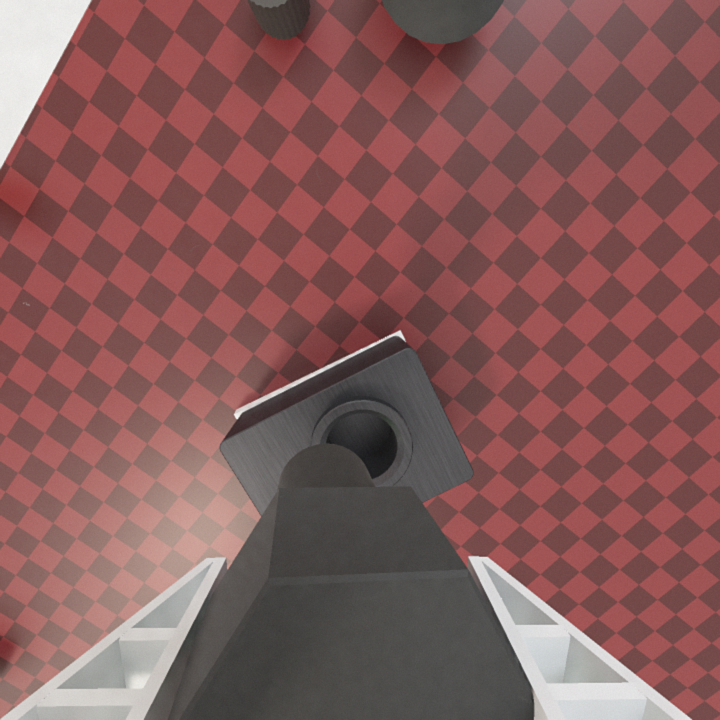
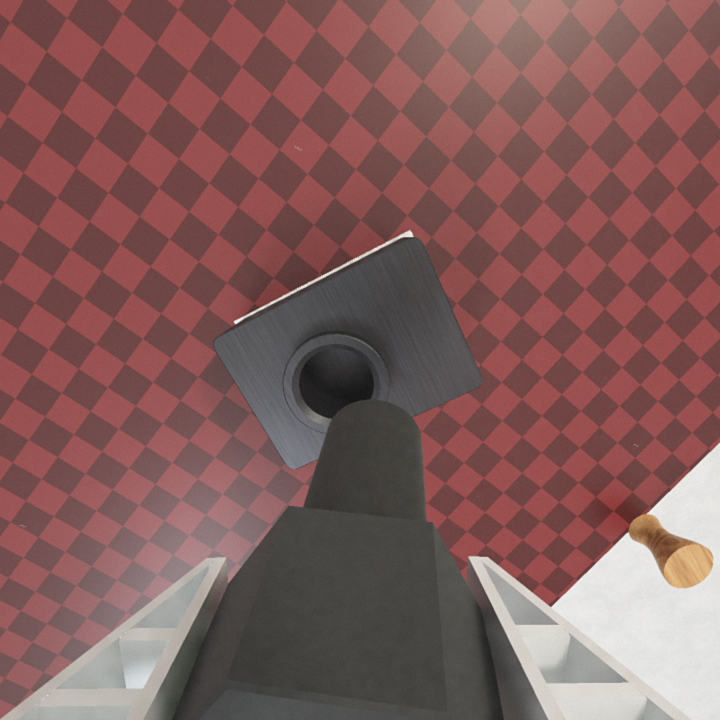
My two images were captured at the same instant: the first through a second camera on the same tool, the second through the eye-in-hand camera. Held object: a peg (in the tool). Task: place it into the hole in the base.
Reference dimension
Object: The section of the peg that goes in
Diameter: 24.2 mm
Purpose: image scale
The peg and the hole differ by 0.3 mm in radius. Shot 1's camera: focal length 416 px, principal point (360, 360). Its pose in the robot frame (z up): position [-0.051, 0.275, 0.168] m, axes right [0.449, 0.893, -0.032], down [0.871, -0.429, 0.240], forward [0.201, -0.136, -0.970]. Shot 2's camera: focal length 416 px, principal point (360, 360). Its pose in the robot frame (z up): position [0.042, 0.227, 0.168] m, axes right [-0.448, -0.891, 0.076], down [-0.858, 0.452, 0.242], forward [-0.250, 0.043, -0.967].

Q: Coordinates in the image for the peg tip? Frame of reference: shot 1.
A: (324, 489)
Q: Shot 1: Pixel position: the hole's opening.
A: (362, 450)
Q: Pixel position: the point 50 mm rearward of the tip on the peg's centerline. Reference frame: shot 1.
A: (346, 625)
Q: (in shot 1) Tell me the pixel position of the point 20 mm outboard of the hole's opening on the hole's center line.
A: (366, 478)
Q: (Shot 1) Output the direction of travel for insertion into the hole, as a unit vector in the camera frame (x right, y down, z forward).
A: [-0.06, -0.20, 0.98]
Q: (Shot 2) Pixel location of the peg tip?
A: (373, 441)
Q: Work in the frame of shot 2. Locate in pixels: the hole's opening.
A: (336, 386)
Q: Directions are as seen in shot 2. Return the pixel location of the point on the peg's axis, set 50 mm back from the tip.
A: (348, 640)
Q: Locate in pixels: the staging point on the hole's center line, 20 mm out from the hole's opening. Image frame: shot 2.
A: (331, 411)
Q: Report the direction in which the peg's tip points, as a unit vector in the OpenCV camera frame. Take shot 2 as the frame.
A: [0.10, -0.39, 0.91]
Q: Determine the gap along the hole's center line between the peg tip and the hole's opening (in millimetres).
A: 31.3 mm
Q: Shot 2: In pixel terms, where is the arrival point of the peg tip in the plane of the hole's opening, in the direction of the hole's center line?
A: (371, 396)
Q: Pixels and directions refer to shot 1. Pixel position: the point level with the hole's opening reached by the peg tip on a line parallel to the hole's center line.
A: (327, 442)
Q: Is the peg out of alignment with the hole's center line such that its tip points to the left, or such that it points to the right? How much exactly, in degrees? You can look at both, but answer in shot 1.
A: Left, 5 degrees
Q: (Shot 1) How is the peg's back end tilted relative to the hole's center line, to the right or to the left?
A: Right
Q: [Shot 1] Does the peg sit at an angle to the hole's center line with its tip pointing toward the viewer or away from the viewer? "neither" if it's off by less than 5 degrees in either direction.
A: Away
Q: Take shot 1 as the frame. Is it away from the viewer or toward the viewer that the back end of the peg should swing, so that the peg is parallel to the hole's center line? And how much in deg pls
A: Away, 6 degrees
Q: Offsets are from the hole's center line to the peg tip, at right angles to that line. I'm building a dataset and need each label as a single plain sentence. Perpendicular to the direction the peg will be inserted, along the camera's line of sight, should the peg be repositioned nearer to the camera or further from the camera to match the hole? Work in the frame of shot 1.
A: It should be repositioned further from the camera.
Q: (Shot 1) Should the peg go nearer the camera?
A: No
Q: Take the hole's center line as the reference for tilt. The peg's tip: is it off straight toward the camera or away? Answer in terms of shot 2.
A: Toward, by 7°.
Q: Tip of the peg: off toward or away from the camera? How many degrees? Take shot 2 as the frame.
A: Toward, 7°
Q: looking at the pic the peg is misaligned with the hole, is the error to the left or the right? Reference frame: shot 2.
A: to the right
